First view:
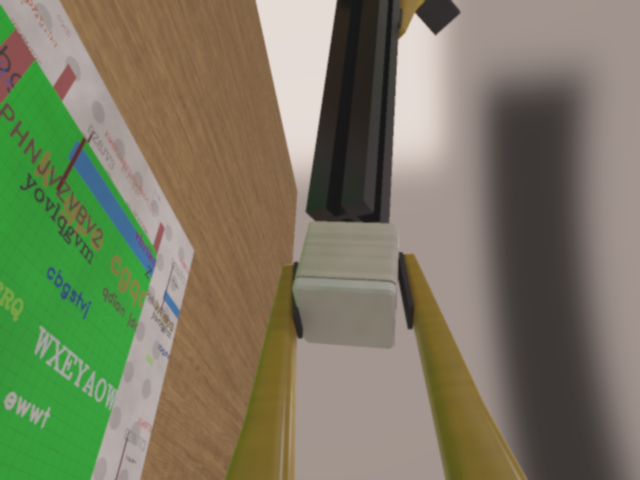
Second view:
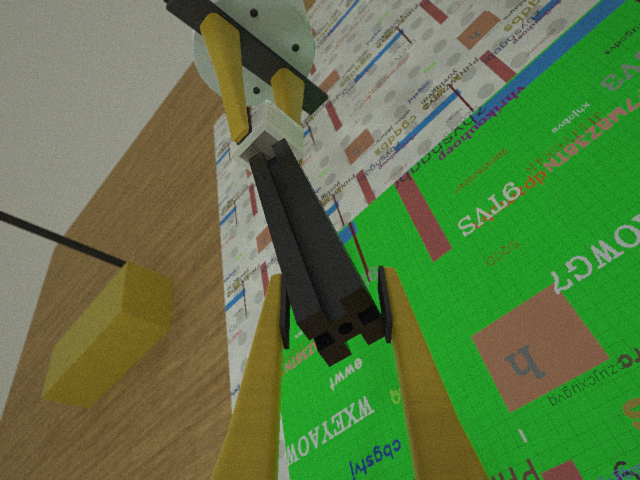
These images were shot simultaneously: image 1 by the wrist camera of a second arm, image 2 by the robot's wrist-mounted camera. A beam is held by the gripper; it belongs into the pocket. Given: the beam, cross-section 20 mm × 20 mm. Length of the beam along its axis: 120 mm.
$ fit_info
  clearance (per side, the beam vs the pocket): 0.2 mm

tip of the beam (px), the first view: (347, 222)
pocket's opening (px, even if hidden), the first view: (354, 254)
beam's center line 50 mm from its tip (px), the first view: (359, 105)
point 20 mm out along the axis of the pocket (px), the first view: (361, 211)
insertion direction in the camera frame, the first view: [-0.15, 0.71, -0.69]
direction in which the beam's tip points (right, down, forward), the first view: [-0.11, 0.88, -0.46]
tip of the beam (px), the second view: (276, 165)
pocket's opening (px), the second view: (267, 155)
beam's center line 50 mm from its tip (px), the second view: (296, 211)
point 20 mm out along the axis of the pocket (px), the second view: (265, 179)
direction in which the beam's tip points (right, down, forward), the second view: [-0.23, -0.50, 0.83]
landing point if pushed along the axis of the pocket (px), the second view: (277, 154)
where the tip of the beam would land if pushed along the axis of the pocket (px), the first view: (344, 244)

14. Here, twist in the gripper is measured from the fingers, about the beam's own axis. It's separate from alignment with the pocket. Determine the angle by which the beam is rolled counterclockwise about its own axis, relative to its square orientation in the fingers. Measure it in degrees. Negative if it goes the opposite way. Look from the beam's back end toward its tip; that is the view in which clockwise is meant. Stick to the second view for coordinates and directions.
+23

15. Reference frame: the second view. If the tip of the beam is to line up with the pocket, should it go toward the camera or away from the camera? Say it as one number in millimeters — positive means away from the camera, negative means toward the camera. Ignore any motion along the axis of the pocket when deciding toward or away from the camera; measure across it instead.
+1.6

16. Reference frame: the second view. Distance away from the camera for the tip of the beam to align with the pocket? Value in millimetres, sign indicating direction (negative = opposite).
+1.6

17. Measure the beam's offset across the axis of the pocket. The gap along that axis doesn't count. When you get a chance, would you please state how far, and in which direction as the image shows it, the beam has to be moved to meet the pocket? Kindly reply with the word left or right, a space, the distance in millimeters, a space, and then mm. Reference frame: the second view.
left 4.9 mm

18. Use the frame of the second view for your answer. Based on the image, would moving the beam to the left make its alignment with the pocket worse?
No

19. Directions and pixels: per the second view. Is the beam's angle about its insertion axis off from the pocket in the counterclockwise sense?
No.

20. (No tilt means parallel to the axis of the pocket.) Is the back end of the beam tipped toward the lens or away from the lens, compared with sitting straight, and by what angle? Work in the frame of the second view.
Toward the lens, 14°

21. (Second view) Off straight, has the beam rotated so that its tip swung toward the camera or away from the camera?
Away from the camera

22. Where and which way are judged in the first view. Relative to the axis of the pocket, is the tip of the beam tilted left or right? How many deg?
right, 3°

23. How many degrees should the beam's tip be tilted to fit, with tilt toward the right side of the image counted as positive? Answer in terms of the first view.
-3°
